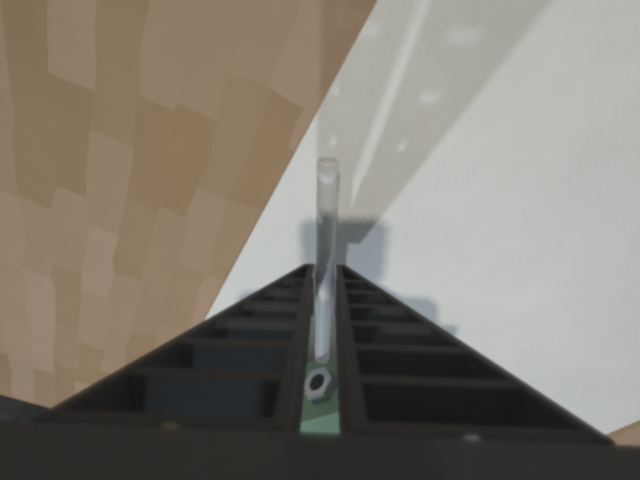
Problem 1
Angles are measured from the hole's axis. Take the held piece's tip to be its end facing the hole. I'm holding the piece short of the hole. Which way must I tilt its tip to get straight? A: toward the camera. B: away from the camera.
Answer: A
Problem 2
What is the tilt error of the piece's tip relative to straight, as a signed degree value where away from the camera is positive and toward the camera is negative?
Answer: +24°
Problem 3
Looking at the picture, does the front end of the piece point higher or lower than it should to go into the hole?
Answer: lower
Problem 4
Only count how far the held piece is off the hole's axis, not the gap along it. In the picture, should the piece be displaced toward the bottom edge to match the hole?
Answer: Yes
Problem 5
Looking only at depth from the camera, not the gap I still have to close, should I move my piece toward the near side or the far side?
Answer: Toward the near side.
